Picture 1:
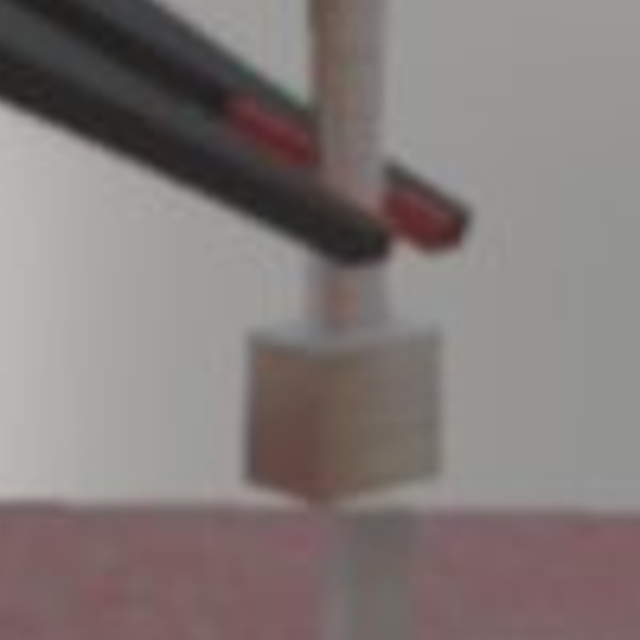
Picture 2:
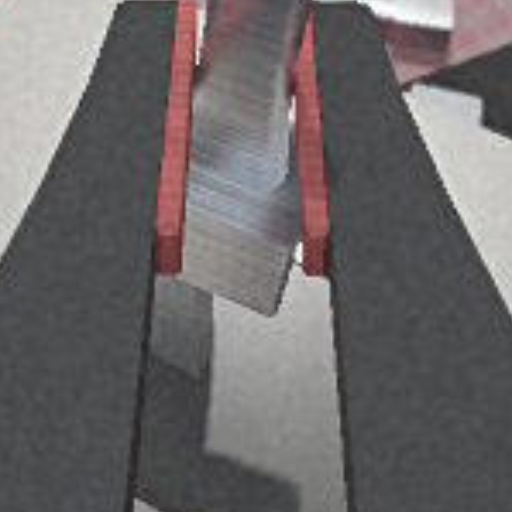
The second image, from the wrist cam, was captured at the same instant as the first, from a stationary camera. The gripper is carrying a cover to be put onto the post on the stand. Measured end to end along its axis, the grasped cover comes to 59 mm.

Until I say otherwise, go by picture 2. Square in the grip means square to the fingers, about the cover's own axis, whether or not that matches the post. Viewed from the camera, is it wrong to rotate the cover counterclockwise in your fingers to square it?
No
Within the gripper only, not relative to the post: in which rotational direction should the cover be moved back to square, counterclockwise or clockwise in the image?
Counterclockwise
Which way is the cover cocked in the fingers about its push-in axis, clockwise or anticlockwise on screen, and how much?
clockwise, 19°
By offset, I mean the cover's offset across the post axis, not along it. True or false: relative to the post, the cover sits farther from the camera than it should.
False
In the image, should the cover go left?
Yes
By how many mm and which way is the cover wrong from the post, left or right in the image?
5.3 mm right
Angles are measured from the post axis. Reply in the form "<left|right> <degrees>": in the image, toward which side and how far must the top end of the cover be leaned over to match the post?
left 5
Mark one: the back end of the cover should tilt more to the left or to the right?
left
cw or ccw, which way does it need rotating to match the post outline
cw
